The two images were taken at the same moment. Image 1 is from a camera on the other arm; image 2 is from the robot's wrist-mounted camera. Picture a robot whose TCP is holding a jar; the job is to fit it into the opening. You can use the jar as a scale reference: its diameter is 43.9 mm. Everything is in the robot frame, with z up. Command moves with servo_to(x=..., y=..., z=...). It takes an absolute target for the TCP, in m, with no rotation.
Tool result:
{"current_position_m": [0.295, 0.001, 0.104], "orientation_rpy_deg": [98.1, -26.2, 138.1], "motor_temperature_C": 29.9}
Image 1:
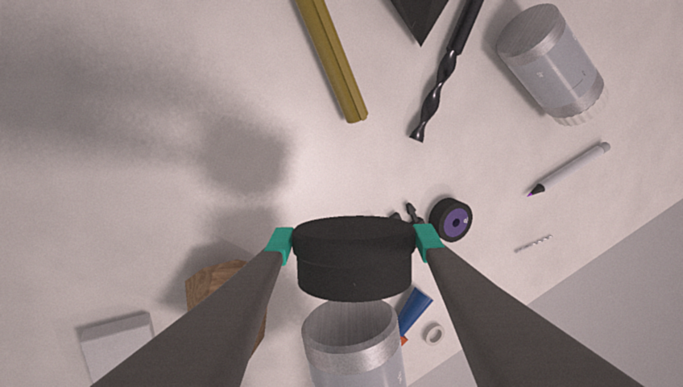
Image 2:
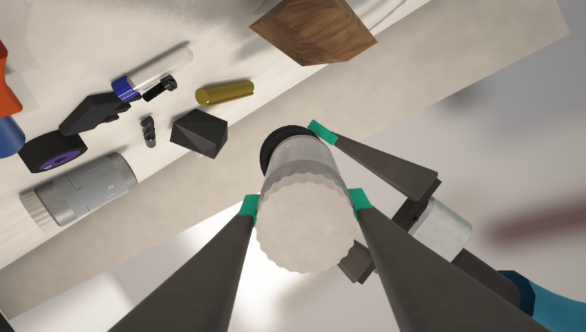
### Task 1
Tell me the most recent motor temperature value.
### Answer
29.9 C

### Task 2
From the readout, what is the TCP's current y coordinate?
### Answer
0.001
